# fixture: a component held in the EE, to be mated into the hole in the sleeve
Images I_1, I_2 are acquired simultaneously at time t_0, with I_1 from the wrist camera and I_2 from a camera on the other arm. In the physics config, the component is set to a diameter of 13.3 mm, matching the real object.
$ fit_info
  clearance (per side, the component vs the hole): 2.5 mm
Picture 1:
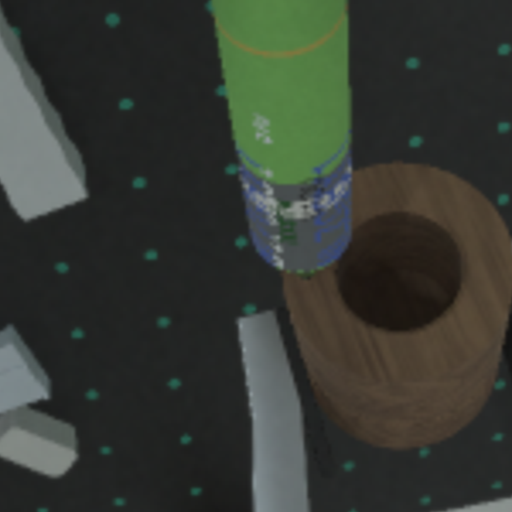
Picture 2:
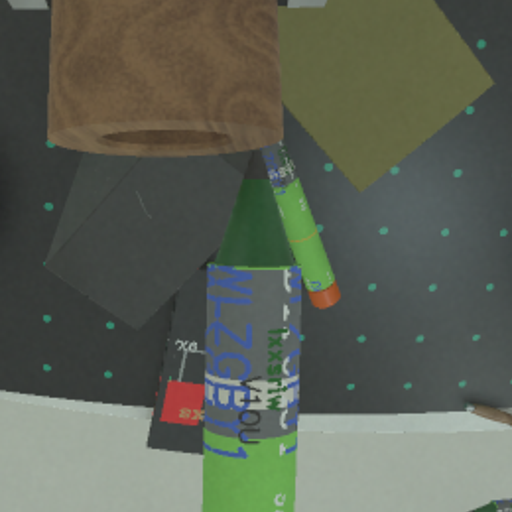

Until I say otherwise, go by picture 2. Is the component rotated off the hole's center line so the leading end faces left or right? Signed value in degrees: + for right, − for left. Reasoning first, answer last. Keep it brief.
Leading end at (256, 151)
50 mm back along its center line: (249, 486)
If it were straight, that would be at (267, 493)
The difference has a component of 17.3 px left
At about 7.07 px/mm, that's 17.3 / 7.07 = 2.4 mm
Its tail end leans asin(2.4 / 50) = 3° that way, so its leading end points right
Answer: 3

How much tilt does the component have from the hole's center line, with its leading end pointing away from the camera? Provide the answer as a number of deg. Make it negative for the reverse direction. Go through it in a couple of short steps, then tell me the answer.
If it were straight, the component would be seen about 82° from end-on
It's seen about 86° from end-on
Its tail end leans 86 - 82 = 4° away from the camera, so its leading end points towards the camera
Answer: -4

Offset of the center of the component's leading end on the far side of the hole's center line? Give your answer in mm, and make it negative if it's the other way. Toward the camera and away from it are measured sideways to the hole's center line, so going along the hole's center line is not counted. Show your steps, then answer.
Picture 2: leading end at (256, 151), hole at (165, 141)
Picture 1: leading end at (306, 276), hole at (399, 268)
Let g be the gap along the axis, d the offset away from picture 2's camera, and s the offset to the right in picture 2
s ≈ 13.0 mm
In picture 2 it looks 1.7 mm out along the axis: 0.99 g + 0.15 d - 0.01 s = 1.7
In picture 1 it looks -0.7 mm out along the axis: 0.34 g + 0.91 d - 0.24 s = -0.7
Solving: g = 1.5 mm, d = 2.1 mm
Answer: 2.1
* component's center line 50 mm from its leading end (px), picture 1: (288, 90)
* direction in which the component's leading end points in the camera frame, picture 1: [0.01, 0.61, 0.79]
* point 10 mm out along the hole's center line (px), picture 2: (166, 211)
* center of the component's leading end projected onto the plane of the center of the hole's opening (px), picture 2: (256, 141)
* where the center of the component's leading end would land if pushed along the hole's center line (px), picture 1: (307, 279)
